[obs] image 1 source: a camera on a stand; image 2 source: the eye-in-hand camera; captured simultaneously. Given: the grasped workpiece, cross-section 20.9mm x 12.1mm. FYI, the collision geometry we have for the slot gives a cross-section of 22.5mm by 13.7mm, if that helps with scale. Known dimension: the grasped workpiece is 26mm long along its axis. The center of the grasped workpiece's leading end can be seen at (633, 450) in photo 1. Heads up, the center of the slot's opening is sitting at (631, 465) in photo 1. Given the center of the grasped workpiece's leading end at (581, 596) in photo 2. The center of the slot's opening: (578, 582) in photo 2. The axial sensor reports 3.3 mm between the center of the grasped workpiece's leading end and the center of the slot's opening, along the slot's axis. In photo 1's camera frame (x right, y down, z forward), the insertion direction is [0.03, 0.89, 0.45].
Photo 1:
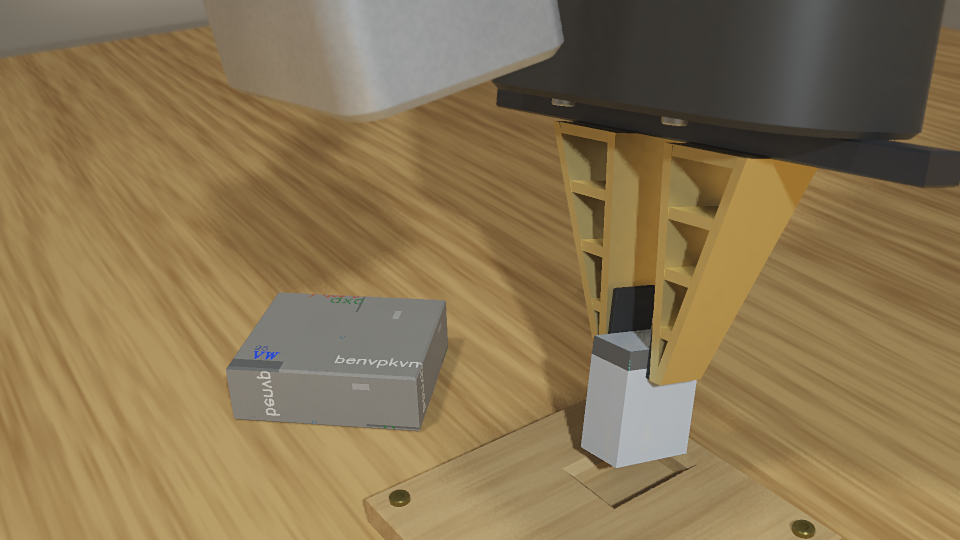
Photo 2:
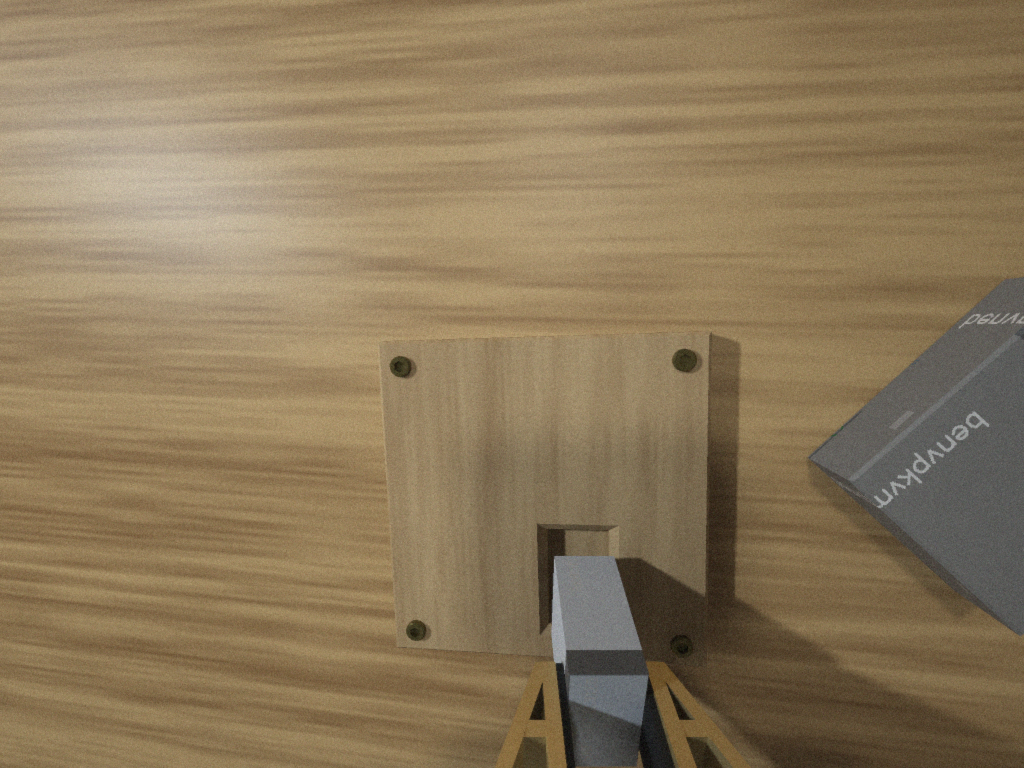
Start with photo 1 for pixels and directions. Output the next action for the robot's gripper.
Swing the grasped workpiece's back end 4° to the left and 15° toward the viewer, pivoting on its leading end. Turn it 3° anticlockwise, as seen from its back end. Shift the grasped workpiece 1.3 mm toward the viewer. Then push it straight in.
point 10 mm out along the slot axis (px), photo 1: (633, 429)
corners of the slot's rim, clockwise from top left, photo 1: (573, 469), (646, 433), (688, 461), (614, 501)
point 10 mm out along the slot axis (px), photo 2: (578, 609)
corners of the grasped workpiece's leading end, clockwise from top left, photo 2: (554, 555), (613, 555), (606, 633), (551, 633)
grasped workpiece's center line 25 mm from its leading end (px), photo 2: (603, 714)
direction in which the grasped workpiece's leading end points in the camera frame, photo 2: [0.00, -0.34, 0.94]
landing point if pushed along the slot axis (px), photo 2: (581, 587)
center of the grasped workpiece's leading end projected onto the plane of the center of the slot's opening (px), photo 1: (633, 462)
